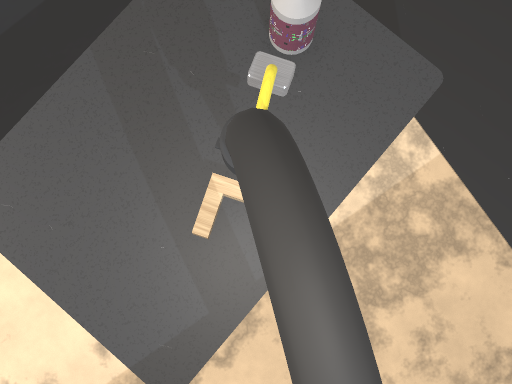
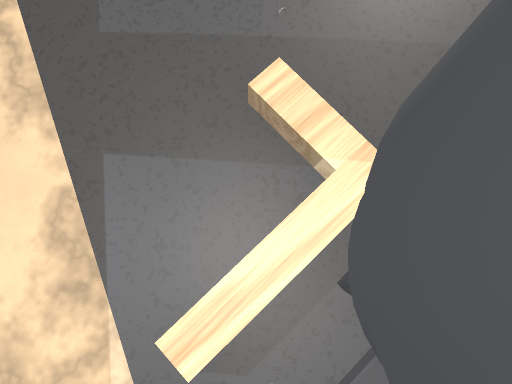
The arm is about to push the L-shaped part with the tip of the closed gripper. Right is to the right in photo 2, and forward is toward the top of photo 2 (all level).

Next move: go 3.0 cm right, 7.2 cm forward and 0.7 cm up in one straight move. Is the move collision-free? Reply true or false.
false
